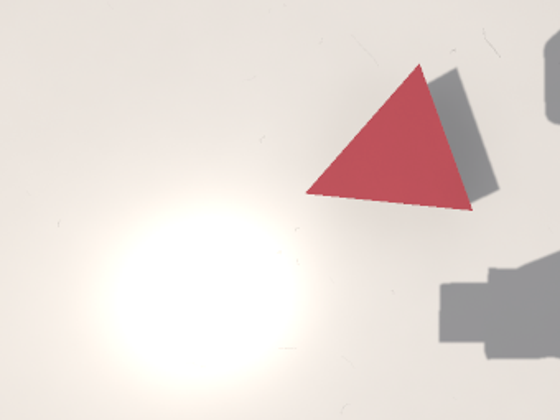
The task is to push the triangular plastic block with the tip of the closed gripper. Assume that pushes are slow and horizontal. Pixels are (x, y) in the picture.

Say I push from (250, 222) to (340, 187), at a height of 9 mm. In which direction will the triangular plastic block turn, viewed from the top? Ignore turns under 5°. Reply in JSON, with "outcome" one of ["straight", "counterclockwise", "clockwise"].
{"outcome": "straight"}

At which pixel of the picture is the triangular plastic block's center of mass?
(398, 161)
